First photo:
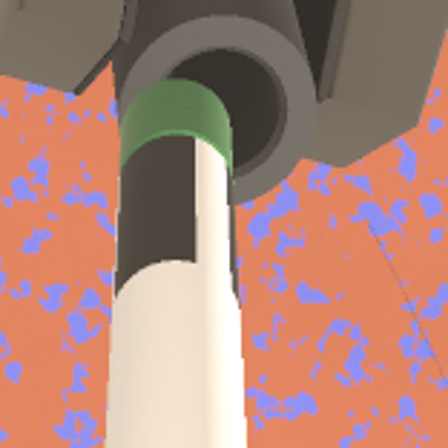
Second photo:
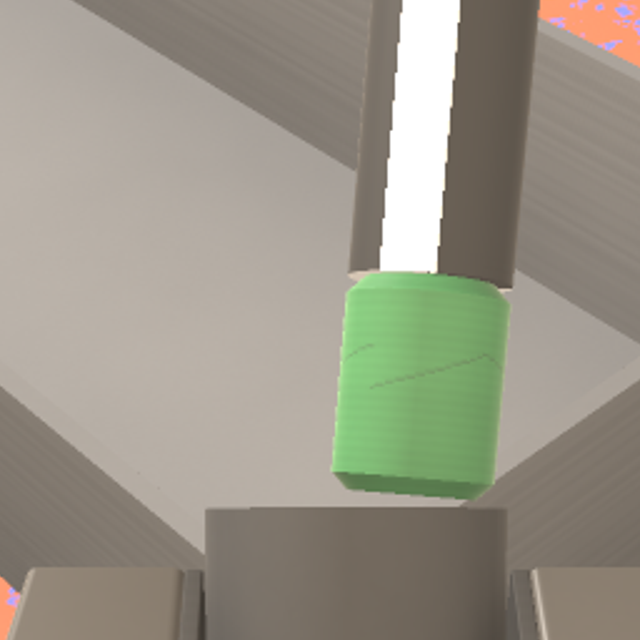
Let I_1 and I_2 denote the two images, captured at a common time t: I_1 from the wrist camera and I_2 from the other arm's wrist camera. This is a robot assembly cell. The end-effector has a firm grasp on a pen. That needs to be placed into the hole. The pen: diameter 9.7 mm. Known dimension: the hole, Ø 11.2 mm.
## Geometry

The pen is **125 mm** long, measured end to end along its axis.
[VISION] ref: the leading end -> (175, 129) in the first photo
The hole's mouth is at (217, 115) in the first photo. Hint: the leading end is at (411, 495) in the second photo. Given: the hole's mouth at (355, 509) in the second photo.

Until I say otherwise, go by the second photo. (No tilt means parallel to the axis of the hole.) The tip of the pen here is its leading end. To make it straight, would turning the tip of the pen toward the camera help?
Yes
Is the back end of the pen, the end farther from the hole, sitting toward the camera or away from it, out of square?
Toward the camera
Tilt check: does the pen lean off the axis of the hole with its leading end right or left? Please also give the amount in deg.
5 degrees left
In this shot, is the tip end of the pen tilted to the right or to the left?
It's tilted to the left.
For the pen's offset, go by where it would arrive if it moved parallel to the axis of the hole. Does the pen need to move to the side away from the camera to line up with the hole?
No
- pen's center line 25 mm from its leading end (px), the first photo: (175, 261)
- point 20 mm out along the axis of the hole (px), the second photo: (356, 159)
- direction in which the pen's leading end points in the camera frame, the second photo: [-0.08, 0.99, 0.11]
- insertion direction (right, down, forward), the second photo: [0.00, 1.00, 0.08]
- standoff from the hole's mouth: 0.9 mm
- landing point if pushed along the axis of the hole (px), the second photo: (411, 509)
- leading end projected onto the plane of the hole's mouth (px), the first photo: (175, 124)
